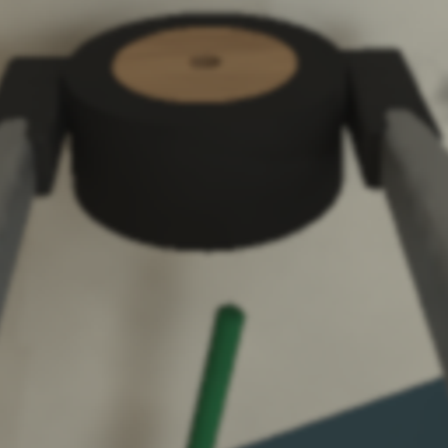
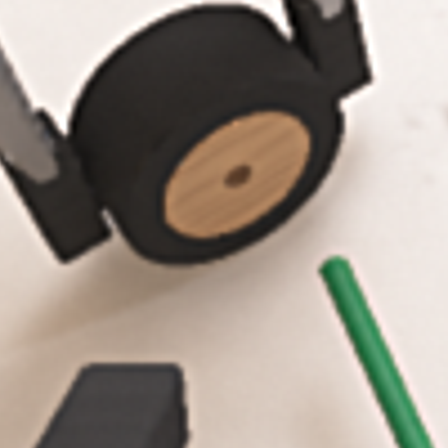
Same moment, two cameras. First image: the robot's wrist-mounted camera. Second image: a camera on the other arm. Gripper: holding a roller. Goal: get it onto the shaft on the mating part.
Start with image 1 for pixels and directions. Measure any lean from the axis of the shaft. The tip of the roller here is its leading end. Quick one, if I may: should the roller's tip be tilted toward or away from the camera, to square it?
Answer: Away
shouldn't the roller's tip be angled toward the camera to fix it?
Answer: no
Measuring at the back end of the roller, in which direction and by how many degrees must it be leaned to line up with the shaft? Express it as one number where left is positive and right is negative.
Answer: -11.6°
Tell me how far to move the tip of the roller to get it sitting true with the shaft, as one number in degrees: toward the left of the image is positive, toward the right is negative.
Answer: 11.6°
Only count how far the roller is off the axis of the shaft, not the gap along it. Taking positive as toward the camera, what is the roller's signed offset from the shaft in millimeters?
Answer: -2 mm
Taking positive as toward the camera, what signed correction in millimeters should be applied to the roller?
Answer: +2 mm
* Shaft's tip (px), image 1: (231, 310)
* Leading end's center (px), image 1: (207, 177)
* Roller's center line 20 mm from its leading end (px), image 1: (204, 64)
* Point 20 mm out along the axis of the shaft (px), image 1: (253, 214)
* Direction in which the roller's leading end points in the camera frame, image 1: [0.03, 0.95, 0.32]
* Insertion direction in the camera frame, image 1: [-0.17, 0.91, 0.38]
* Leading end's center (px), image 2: (238, 176)
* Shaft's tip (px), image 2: (331, 262)
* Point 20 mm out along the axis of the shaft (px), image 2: (288, 167)
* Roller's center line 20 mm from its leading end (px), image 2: (181, 102)
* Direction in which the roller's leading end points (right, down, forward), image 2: [0.57, 0.67, -0.47]
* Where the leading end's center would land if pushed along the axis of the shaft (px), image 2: (287, 289)
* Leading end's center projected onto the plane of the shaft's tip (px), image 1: (184, 292)
